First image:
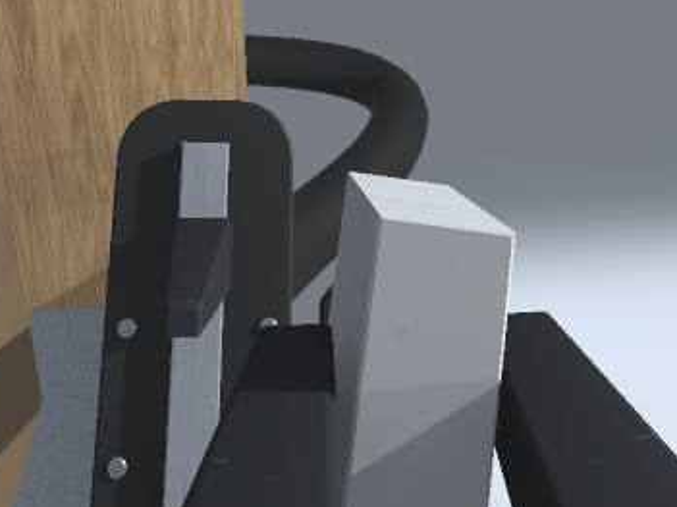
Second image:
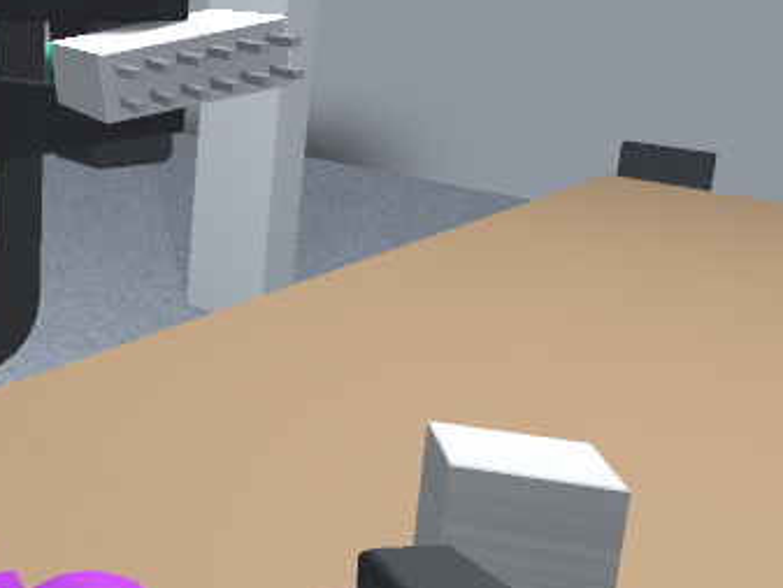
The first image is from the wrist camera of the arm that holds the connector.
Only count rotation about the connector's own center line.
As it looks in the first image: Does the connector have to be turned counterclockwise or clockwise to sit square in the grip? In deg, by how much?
counterclockwise, 11 deg
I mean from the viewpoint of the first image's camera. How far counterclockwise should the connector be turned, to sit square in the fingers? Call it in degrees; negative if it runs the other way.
11
